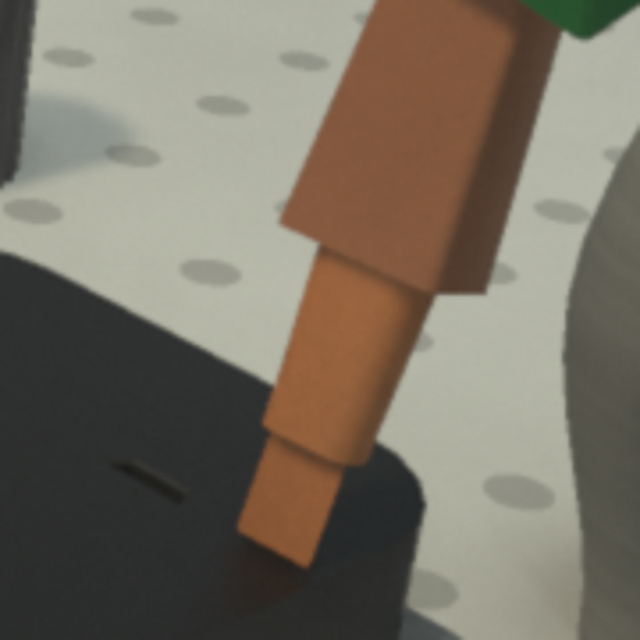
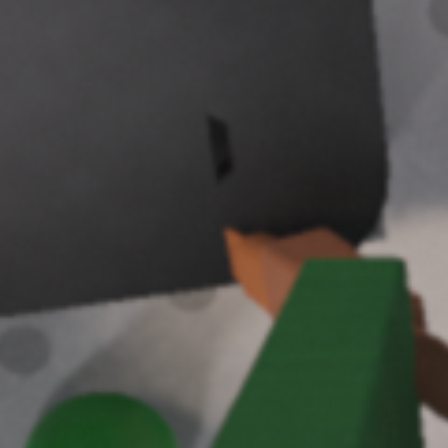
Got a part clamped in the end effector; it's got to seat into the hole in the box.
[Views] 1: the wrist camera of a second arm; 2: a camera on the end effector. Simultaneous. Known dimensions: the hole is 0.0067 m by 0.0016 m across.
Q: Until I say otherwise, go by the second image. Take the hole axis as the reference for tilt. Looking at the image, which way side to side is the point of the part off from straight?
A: Left
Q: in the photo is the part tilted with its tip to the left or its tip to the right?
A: left
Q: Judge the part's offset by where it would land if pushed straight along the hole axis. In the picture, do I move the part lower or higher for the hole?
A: Move it higher in the picture.
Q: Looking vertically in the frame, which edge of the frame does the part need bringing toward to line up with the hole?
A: The top edge
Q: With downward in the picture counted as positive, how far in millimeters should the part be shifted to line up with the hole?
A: -11.1 mm
